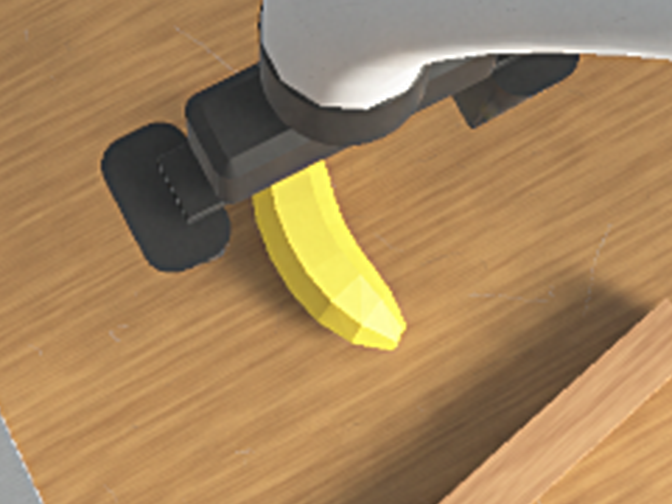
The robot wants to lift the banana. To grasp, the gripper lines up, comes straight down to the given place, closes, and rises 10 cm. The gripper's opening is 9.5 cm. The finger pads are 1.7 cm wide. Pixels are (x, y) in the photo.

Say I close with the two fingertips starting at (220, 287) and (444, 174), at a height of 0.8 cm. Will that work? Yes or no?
Yes
